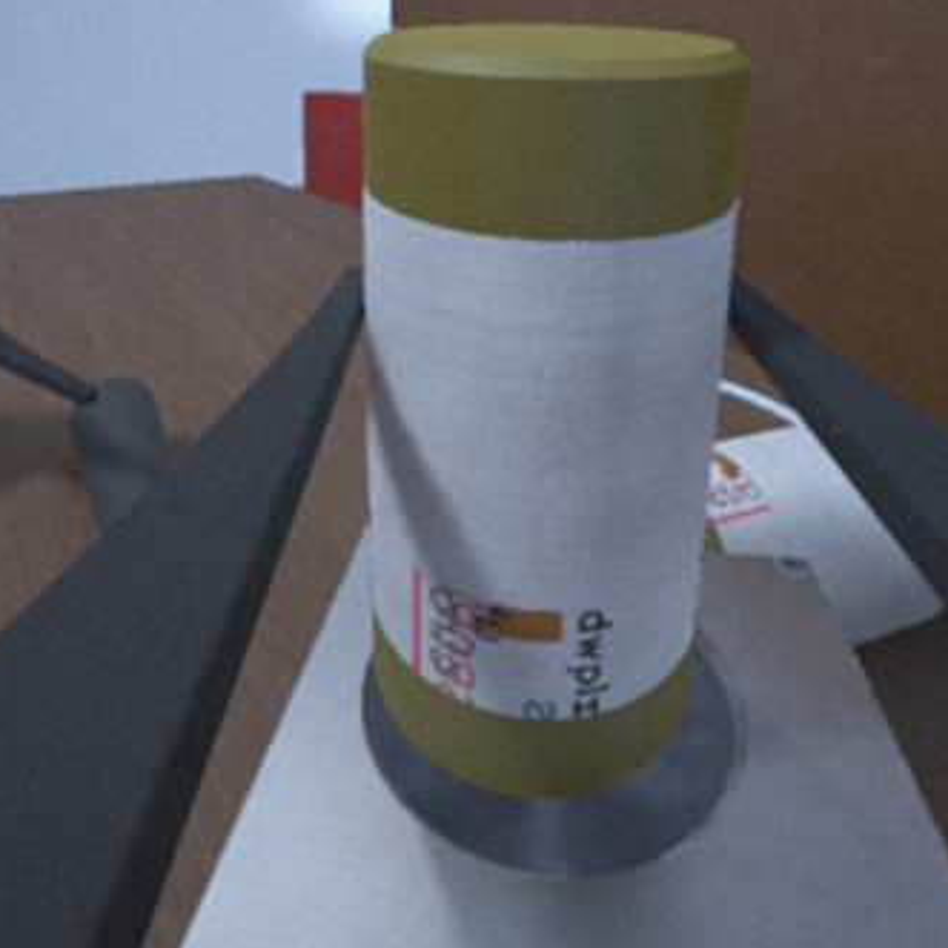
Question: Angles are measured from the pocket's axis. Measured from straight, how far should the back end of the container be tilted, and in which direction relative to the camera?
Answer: 7°, away from the camera
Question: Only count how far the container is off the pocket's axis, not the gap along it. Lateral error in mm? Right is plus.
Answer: -3.6 mm
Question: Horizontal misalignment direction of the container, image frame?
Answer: left
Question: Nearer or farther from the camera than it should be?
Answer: farther
